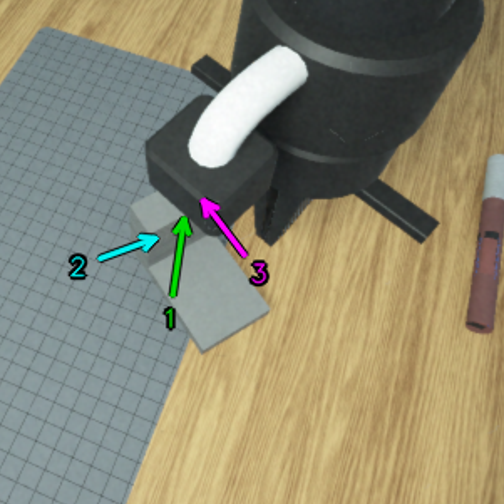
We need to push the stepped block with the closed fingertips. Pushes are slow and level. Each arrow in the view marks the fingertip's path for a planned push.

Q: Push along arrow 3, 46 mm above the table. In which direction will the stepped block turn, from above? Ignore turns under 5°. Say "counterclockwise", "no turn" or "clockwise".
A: counterclockwise
